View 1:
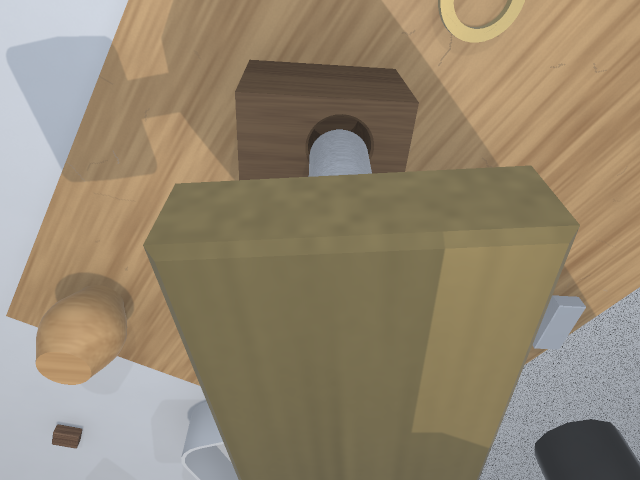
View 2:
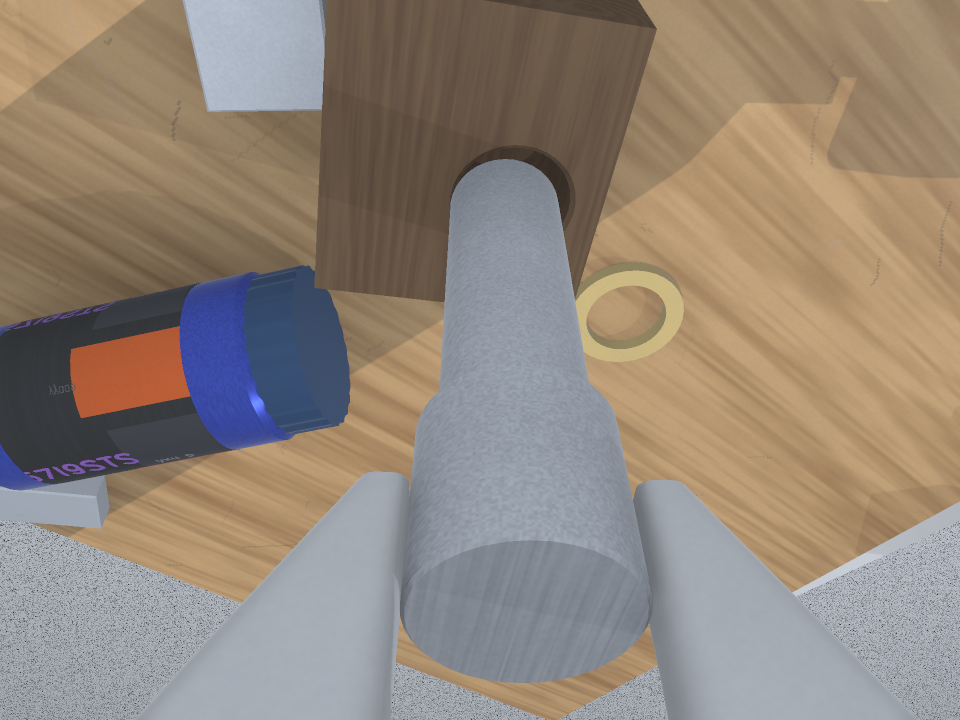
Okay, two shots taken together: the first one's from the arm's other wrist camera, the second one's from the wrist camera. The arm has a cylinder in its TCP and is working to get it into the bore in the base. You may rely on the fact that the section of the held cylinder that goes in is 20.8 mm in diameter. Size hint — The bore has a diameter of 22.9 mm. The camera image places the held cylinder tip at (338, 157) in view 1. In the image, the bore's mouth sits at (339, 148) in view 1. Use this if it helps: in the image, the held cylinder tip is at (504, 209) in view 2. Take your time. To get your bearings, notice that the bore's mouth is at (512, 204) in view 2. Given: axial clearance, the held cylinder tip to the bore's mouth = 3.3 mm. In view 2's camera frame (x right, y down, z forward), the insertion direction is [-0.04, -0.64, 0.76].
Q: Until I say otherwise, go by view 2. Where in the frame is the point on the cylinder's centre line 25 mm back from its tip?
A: (508, 280)

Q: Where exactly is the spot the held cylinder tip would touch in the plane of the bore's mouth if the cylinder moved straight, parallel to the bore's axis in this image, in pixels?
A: (503, 201)

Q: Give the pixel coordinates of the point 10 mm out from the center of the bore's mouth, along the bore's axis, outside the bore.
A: (516, 230)

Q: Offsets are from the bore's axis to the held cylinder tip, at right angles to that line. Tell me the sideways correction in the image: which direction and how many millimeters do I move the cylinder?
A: Right, 1.8 mm

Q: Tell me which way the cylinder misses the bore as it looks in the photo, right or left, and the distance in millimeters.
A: Left, 1.8 millimeters

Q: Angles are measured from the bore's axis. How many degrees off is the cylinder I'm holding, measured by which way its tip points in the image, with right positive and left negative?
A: 2.1°

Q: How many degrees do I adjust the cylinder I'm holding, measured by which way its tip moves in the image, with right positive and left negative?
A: -2.1°

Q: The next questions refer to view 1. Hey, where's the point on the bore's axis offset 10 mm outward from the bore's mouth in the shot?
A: (341, 160)

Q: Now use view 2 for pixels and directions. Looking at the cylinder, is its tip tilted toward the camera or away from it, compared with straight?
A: away

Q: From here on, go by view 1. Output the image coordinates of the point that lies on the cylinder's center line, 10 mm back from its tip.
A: (339, 170)

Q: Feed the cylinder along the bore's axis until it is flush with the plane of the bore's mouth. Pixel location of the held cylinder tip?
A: (338, 153)

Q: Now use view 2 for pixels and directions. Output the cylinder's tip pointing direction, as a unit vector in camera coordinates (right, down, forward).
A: [0.00, -0.62, 0.79]

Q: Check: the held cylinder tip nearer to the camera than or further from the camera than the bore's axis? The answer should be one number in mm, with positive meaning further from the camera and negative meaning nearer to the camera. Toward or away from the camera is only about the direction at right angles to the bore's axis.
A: -1.0

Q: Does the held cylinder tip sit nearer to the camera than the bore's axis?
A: yes

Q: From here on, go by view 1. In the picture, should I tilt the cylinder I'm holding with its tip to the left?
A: Yes
